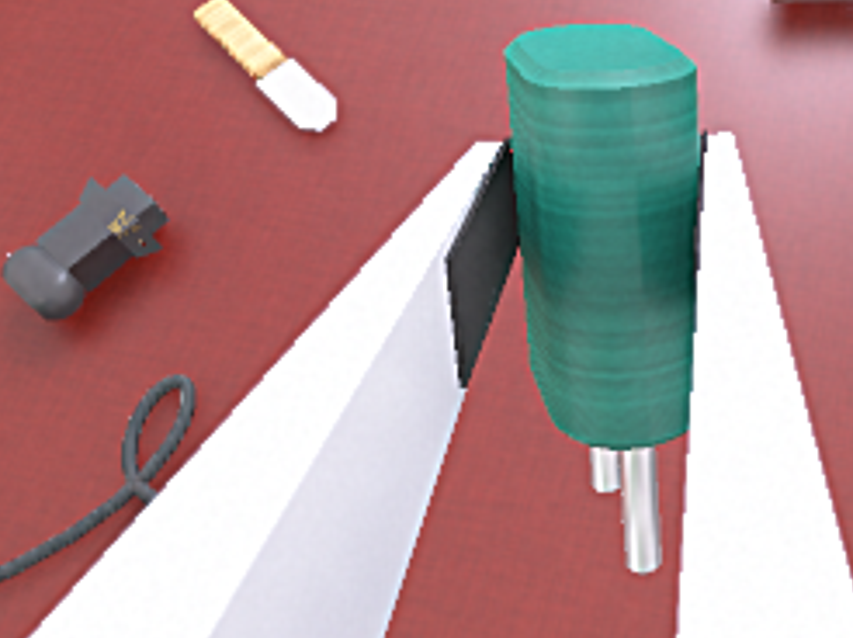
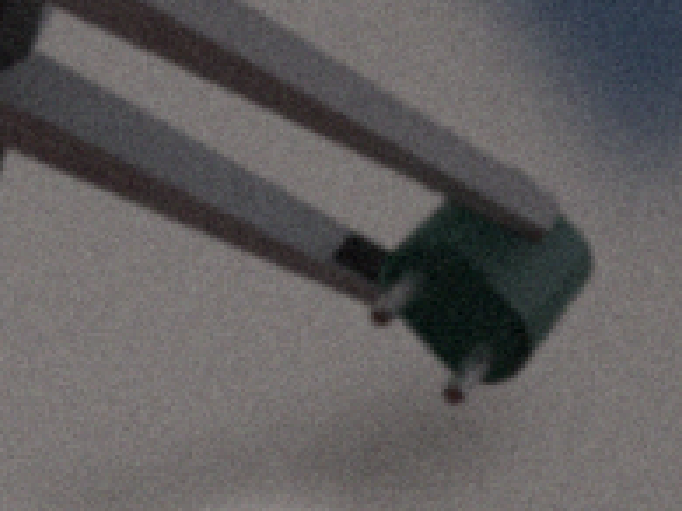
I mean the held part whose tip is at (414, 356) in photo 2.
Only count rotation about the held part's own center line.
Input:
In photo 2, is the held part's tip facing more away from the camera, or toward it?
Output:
Toward
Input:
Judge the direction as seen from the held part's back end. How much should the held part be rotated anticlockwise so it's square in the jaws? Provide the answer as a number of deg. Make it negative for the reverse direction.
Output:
-18.4
